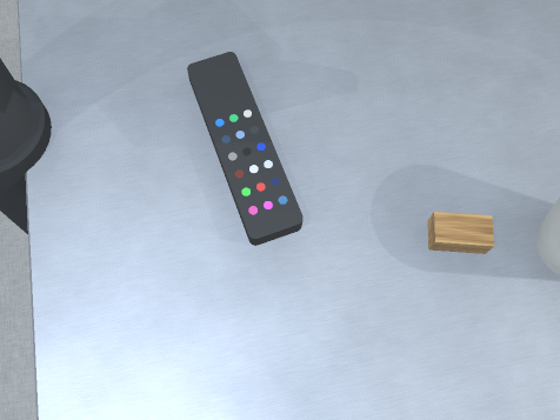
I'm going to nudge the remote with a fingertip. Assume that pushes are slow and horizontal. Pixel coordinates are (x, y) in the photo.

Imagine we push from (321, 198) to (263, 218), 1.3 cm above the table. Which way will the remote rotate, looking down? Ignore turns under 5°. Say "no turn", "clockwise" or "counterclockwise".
clockwise
